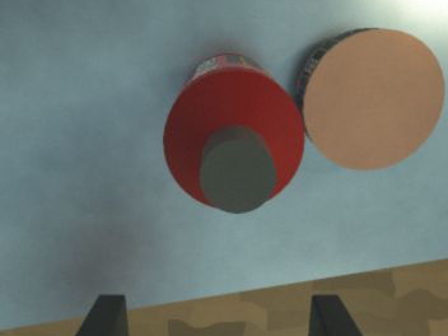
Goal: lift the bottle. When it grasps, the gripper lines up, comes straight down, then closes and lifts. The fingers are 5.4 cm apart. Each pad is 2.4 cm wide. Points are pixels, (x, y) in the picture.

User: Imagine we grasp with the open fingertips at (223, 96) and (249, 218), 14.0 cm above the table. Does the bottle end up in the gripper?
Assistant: Yes
